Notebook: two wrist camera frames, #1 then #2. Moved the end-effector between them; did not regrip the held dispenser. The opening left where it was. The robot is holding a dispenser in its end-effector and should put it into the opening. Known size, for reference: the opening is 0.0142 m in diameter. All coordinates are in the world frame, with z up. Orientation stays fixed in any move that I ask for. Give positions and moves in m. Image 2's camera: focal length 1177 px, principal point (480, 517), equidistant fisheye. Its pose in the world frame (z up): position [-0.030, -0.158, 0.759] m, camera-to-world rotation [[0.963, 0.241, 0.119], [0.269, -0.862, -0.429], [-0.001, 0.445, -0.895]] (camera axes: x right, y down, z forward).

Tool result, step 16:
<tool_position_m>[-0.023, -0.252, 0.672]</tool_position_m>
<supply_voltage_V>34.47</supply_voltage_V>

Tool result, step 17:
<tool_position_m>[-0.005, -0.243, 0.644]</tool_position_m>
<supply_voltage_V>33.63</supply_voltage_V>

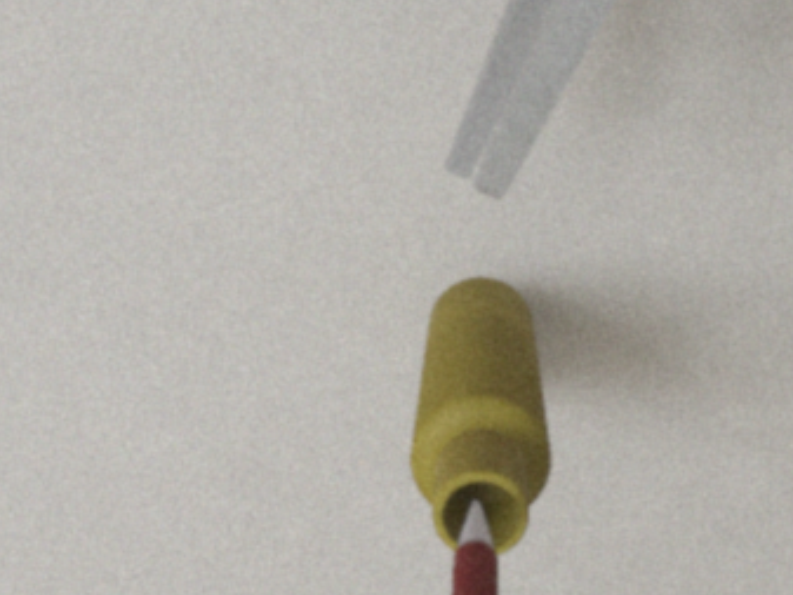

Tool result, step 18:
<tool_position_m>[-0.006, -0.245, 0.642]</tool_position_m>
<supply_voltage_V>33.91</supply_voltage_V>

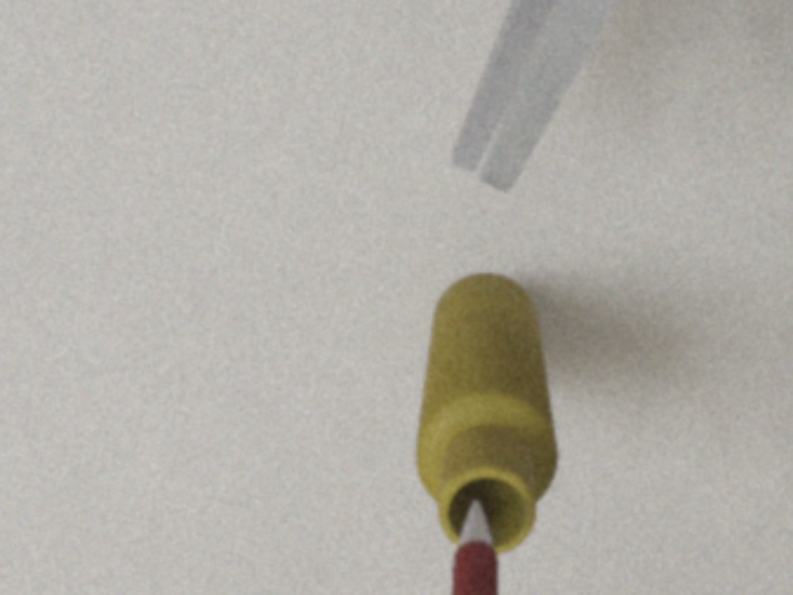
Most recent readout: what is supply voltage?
33.91 V
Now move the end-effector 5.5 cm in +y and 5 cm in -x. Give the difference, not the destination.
[-0.050, 0.055, 0.000]
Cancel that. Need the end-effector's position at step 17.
[-0.005, -0.243, 0.644]
